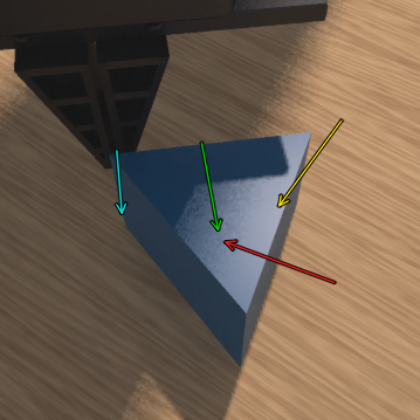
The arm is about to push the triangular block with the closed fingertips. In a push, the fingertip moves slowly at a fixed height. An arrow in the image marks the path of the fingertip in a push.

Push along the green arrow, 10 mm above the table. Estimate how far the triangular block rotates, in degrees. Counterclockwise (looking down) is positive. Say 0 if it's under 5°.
0
